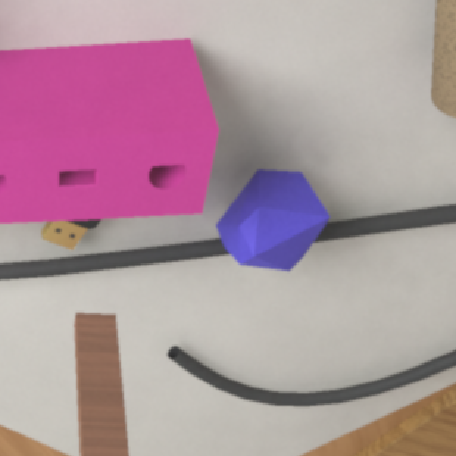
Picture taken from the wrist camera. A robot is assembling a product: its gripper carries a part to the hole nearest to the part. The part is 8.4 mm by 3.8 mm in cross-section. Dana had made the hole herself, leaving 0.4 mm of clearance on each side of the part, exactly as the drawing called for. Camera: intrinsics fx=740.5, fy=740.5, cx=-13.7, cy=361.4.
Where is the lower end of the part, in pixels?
(94, 319)
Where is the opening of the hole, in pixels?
(78, 178)
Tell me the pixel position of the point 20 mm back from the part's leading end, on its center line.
(100, 396)
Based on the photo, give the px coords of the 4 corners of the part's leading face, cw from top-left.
(75, 312), (115, 314), (113, 326), (73, 324)
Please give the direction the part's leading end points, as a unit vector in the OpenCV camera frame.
[0.04, -0.78, 0.62]
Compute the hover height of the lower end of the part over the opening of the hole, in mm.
46.8
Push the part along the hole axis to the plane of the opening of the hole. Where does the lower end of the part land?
(79, 180)
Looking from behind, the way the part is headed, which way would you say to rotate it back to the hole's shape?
Counterclockwise.
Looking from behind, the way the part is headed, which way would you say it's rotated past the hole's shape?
Clockwise.
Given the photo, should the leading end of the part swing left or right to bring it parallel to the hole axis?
Left
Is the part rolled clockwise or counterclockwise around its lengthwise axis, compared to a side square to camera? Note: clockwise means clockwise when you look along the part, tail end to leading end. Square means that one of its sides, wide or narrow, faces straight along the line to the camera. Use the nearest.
Clockwise
